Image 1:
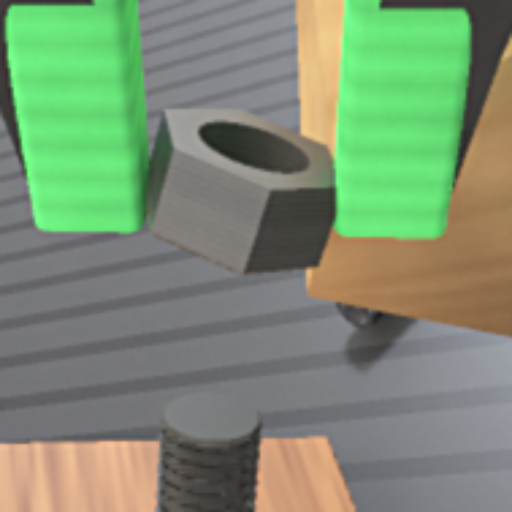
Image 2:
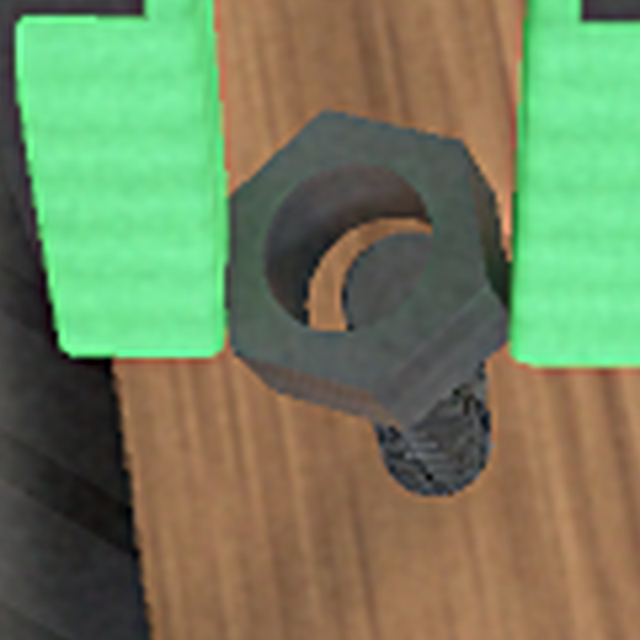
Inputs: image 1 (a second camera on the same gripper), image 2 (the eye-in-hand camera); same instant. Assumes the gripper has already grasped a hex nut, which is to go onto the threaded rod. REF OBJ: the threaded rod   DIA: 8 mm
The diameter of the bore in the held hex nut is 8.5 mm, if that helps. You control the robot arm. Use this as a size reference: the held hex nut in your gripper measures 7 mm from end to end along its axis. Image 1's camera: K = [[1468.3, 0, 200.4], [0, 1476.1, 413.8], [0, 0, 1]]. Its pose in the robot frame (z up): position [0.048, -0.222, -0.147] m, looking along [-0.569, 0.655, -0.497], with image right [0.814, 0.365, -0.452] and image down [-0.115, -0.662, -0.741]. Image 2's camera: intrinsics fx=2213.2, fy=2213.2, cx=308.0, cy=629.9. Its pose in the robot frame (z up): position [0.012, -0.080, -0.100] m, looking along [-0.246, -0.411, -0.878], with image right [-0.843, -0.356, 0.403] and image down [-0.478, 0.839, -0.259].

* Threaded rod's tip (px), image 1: (211, 415)
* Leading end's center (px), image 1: (227, 230)
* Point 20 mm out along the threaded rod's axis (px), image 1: (228, 163)
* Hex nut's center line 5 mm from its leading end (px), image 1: (247, 169)
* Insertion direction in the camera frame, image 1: [-0.05, 0.87, 0.49]
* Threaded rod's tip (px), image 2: (409, 293)
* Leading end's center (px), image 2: (387, 296)
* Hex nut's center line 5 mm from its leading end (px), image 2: (357, 260)
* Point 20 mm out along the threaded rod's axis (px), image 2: (384, 147)
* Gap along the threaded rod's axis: 13.0 mm
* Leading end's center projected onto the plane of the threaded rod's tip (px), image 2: (403, 377)
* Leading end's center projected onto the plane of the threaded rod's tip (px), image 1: (217, 384)

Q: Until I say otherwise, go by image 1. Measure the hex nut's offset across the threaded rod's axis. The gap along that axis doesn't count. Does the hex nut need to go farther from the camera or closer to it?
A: Closer to the camera, by 4.9 mm.

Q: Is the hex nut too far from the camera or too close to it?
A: Too far from the camera, by 4.9 mm.

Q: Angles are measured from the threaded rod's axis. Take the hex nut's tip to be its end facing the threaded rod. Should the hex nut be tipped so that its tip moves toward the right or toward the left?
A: Its tip should move toward the right.

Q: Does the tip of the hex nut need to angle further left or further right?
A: Further right

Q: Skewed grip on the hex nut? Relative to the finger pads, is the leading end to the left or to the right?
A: Left

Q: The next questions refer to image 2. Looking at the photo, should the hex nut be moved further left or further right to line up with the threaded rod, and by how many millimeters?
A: Further right, 1.2 mm

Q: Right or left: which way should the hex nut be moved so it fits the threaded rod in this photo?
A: right
